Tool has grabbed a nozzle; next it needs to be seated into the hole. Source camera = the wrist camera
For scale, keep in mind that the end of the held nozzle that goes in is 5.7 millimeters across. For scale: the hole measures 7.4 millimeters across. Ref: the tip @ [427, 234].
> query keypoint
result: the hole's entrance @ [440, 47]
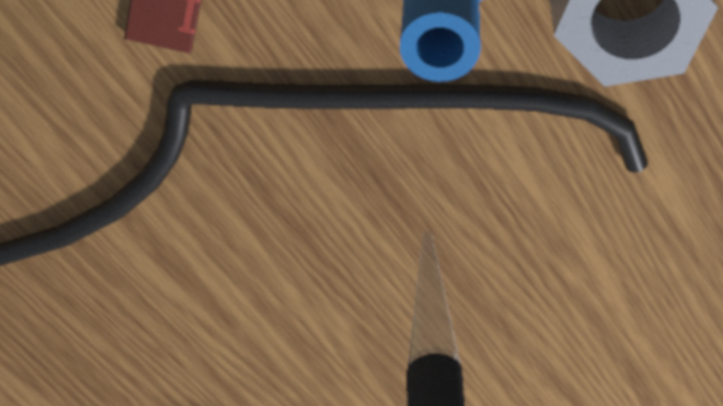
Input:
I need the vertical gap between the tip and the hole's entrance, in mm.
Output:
42.6

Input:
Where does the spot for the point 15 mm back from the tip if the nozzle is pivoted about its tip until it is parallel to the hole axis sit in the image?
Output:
[424, 325]

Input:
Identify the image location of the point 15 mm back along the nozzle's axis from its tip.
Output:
[431, 325]

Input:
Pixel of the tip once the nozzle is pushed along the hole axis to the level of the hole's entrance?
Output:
[433, 46]

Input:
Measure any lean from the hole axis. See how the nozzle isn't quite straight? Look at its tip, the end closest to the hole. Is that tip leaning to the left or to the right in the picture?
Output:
Left

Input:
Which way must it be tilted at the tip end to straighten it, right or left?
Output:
right

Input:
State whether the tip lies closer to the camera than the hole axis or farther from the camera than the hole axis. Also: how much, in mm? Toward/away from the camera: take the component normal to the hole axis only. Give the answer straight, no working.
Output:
0.2 mm closer

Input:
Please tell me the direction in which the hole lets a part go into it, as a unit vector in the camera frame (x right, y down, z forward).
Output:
[-0.02, -0.53, 0.85]

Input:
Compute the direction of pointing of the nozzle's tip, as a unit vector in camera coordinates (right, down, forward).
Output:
[-0.08, -0.53, 0.84]
